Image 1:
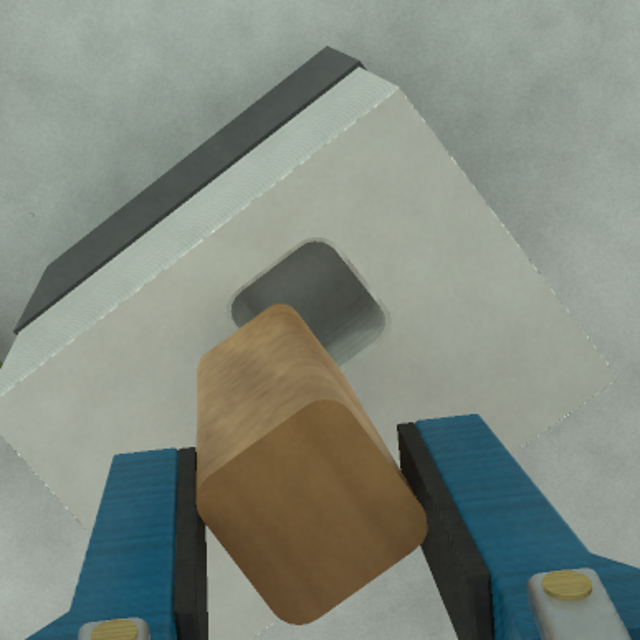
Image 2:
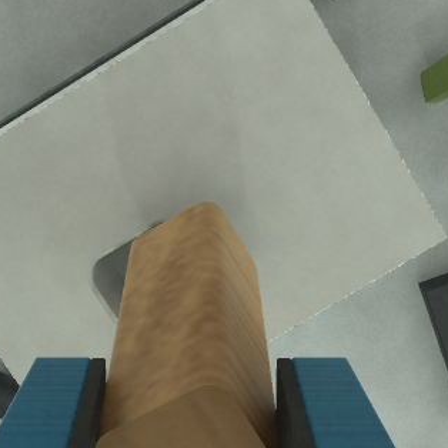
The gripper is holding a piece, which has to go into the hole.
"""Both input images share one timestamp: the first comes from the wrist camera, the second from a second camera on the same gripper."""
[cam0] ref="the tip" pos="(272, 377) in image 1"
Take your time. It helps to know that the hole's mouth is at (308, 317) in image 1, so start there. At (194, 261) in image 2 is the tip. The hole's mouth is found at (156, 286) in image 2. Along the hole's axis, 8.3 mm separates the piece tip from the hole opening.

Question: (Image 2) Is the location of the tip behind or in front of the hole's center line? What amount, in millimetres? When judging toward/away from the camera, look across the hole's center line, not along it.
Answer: in front, 8.9 mm
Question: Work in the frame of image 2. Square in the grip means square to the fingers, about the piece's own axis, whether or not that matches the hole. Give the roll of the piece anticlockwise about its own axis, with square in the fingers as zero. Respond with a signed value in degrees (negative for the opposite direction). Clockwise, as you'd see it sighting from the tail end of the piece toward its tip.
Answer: 29.9
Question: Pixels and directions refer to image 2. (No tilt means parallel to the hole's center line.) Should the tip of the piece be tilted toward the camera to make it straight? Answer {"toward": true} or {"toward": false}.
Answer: {"toward": false}
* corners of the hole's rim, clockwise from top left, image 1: (221, 308), (320, 232), (396, 327), (297, 400)
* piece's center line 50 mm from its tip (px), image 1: (294, 453)
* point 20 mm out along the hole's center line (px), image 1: (320, 350)
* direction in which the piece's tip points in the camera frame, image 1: [0.00, -0.08, 1.00]
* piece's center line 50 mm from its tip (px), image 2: (192, 378)
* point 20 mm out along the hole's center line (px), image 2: (153, 315)
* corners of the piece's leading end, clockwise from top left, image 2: (123, 243), (213, 195), (263, 278), (175, 324)
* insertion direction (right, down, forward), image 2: [0.00, -0.19, 0.98]
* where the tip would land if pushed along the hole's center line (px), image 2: (194, 251)
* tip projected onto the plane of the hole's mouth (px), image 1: (269, 363)
